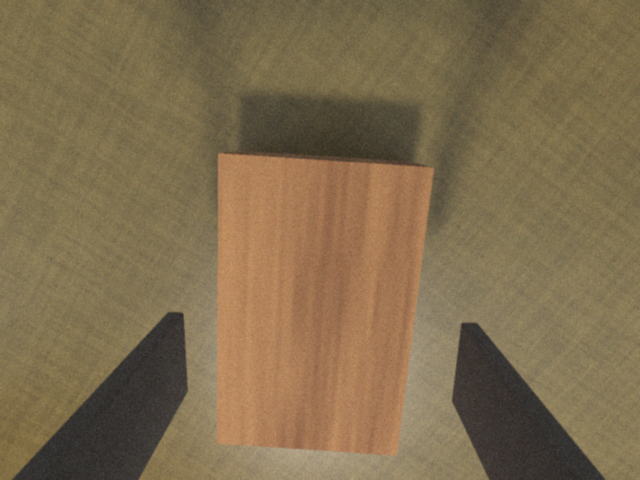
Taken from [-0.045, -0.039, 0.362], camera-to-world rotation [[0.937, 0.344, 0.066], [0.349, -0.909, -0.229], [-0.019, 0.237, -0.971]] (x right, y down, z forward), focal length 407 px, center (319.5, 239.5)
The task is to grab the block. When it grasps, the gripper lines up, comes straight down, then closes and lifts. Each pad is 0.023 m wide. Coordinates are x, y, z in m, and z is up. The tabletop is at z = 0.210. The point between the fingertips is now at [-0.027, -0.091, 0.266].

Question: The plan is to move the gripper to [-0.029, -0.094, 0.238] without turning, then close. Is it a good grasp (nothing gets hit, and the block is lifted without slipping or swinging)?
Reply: Yes.

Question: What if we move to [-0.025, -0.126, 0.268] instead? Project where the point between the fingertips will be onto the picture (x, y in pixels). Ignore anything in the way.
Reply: [283, 467]

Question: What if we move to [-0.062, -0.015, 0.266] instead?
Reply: [293, 5]

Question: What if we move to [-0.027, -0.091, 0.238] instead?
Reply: [322, 311]

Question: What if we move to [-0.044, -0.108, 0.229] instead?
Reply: [261, 327]

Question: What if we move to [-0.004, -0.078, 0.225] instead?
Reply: [395, 287]

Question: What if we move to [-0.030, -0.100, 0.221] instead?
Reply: [308, 311]

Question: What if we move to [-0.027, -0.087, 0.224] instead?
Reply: [326, 287]
